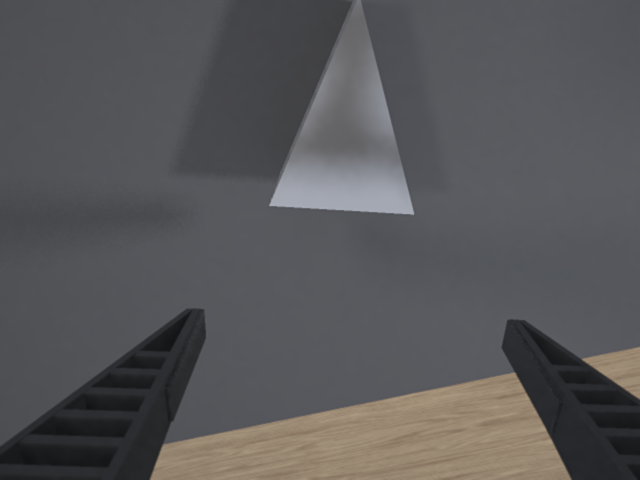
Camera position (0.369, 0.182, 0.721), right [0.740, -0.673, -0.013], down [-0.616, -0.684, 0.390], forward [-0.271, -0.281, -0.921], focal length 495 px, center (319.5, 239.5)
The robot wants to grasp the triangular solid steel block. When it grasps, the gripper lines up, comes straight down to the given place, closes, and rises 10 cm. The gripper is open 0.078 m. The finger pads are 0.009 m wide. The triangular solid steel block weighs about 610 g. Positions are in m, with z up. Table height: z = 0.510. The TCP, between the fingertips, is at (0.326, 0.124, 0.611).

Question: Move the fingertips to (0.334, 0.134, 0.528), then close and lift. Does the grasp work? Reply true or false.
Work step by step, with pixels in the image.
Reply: Open fingertips: (245, 185) and (438, 192)
Their height above the table: 0.018 m
Way in: clear.
The fingers overlap it by 0.024 m from their tips.
Width at the pads: 0.052 m
Once gripped, the pads press on it head-on.
Weight: about 610 g
Center of mass: (344, 134), 0.023 m horizontally from the middle of where it's gripped
The pads can hold that.
Answer: true
